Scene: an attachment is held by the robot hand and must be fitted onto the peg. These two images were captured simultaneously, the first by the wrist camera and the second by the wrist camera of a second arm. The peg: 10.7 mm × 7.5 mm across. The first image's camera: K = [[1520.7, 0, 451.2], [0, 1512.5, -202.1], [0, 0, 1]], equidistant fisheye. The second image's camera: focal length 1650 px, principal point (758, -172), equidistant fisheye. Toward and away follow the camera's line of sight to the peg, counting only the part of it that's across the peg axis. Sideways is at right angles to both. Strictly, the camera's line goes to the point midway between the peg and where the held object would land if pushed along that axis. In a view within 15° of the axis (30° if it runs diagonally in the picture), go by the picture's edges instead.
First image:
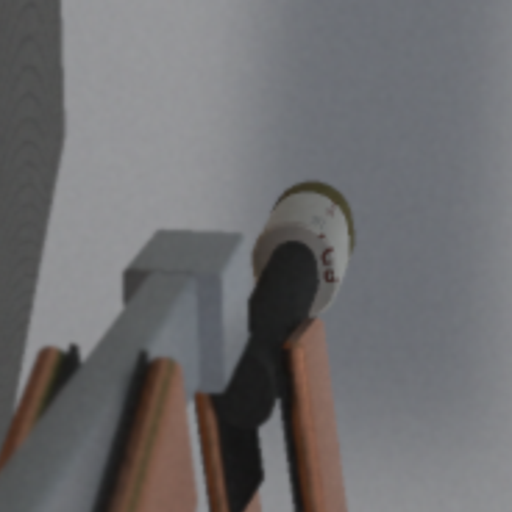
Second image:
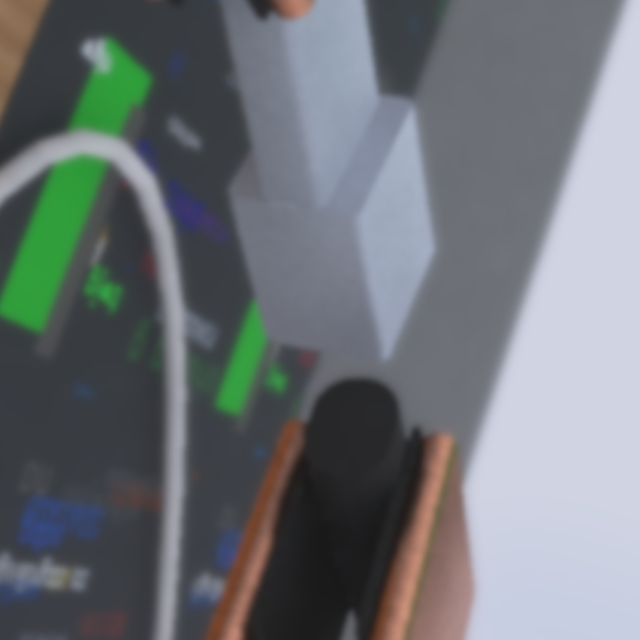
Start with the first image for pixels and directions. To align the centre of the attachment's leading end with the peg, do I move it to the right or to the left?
right

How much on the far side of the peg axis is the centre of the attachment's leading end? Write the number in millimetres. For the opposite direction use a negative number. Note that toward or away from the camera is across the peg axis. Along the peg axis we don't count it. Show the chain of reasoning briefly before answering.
The first image: leading end at (201, 286), peg at (242, 391)
The second image: leading end at (352, 294), peg at (351, 425)
Let g be the gap along the axis, d the offset away from the first image's camera, and s the offset to the right in the first image
s ≈ -10.6 mm
In the first image it looks -10.2 mm out along the axis: 0.4 g + 0.91 d + 0.06 s = -10.2
In the second image it looks 11.4 mm out along the axis: 0.64 g - 0.43 d - 0.64 s = 11.4
Solving: g = 0.1 mm, d = -10.6 mm
=> -10.6

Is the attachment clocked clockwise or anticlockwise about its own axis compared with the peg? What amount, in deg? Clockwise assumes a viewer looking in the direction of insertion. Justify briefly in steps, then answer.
Across its leading end, its midline runs from (156, 283) to (247, 288)
Matched to the peg, that would run from (157, 289) to (247, 282)
So it's rolled about 7° clockwise
=> 7° clockwise

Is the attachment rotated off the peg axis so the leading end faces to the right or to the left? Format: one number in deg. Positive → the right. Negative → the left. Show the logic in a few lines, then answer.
Leading end at (201, 286)
50 mm back along its center line: (104, 441)
If it were straight, that would be at (104, 441)
The difference has a component of 0.0 px to the left
At about 10.76 px/mm, that's 0.0 / 10.76 = 0.0 mm
Its tail end leans asin(0.0 / 50) = 0° that way
=> 0

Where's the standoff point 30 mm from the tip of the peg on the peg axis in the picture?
(199, 489)

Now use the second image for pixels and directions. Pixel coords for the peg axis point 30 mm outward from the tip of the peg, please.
(290, 156)

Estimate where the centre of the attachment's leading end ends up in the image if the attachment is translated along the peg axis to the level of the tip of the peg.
(352, 295)

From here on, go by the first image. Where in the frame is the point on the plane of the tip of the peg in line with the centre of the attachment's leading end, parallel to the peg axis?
(202, 285)
